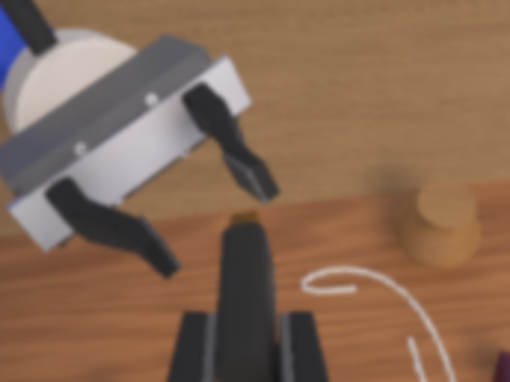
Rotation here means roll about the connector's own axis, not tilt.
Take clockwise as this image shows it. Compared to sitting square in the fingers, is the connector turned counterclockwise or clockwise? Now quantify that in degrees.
12.4° counterclockwise
